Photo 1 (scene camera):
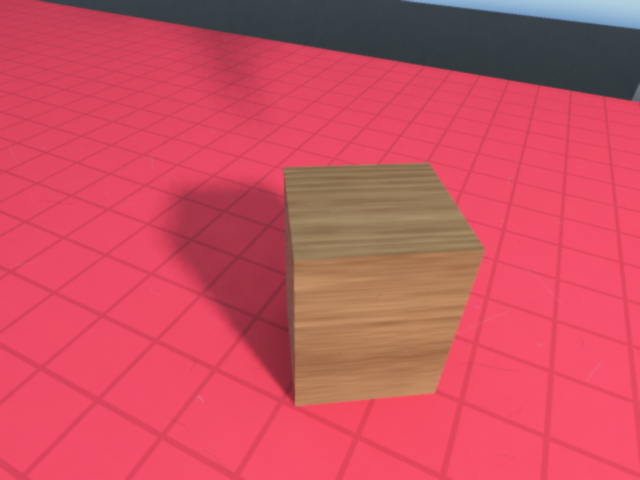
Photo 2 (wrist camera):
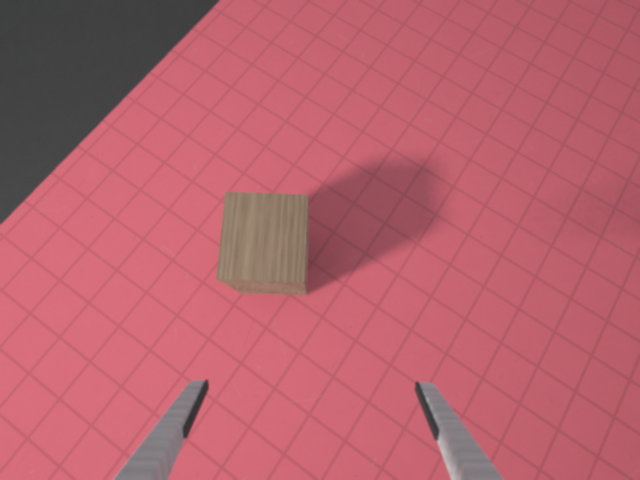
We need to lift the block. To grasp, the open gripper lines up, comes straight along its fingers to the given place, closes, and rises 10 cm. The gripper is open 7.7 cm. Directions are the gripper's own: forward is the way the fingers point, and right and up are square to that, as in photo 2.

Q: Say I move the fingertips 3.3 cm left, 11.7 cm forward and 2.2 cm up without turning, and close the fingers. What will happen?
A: It's held firmly, and lifts cleanly.

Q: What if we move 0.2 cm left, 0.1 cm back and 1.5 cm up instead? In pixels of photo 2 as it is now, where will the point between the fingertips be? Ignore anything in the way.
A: (307, 350)

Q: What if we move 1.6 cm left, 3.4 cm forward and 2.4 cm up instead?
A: (279, 288)

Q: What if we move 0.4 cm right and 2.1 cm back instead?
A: (325, 428)

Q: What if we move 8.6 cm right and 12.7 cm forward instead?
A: (432, 271)

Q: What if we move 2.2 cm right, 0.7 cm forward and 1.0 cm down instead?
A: (366, 395)

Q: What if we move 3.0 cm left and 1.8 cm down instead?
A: (234, 423)

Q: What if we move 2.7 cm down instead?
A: (311, 444)

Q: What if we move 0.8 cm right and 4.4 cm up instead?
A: (338, 273)
